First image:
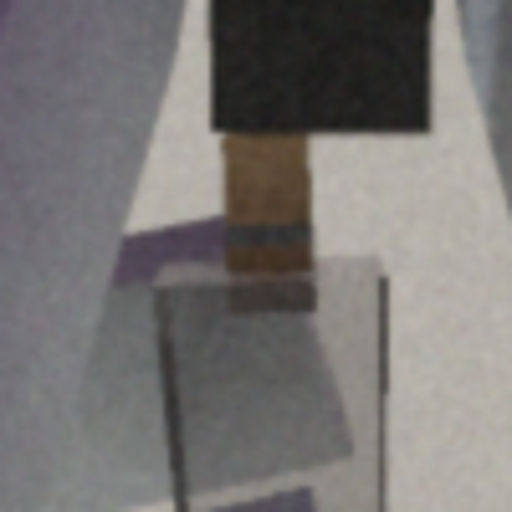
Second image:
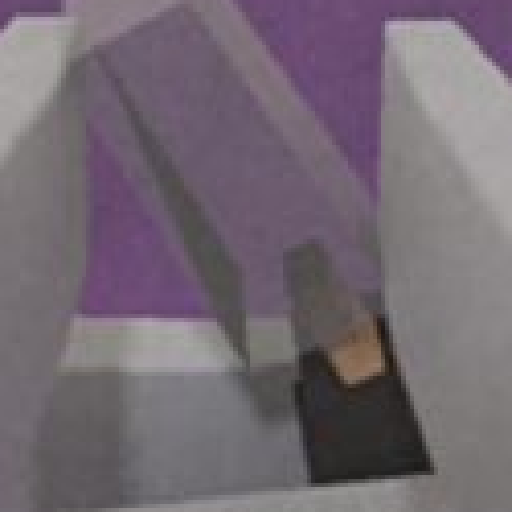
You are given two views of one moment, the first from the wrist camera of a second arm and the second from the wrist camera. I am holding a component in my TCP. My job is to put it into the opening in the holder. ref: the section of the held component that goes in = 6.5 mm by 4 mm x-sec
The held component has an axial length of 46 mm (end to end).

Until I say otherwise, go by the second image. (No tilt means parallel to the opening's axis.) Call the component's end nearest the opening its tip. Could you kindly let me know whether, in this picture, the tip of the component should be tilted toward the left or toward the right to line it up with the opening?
The tip should be tilted toward the left.
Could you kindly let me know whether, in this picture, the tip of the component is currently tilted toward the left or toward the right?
The tip is tilted toward the right.
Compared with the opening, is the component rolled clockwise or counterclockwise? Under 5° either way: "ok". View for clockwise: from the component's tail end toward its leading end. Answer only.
ok
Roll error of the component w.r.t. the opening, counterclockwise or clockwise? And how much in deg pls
clockwise, 1°
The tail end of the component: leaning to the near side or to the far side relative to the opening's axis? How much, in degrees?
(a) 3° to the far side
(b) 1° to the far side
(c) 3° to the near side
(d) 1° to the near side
a
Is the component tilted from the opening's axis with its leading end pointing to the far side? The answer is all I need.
no
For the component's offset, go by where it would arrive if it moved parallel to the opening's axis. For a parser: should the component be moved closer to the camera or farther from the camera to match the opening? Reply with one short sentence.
It should be moved farther from the camera.
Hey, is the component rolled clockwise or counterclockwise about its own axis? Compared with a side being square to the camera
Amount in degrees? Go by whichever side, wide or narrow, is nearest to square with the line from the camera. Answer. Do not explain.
clockwise, 15°
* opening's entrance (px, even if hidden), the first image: (320, 105)
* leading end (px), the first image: (265, 133)
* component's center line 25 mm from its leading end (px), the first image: (279, 460)
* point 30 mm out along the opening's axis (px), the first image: (317, 456)
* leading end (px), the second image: (363, 357)
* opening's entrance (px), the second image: (360, 345)
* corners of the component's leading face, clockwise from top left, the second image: (341, 344), (376, 328), (385, 369), (349, 386)
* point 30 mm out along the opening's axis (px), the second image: (311, 105)
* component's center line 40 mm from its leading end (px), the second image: (157, 49)
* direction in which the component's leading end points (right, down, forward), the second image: [0.49, 0.78, 0.38]
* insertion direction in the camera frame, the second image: [0.21, 0.87, 0.45]
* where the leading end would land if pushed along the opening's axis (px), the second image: (366, 372)
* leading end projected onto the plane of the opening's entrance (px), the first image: (265, 105)
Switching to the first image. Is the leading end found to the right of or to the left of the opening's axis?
left
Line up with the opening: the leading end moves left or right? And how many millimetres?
right, 4.1 mm
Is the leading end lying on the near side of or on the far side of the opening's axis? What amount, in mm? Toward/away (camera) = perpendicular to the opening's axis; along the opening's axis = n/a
0.0 mm
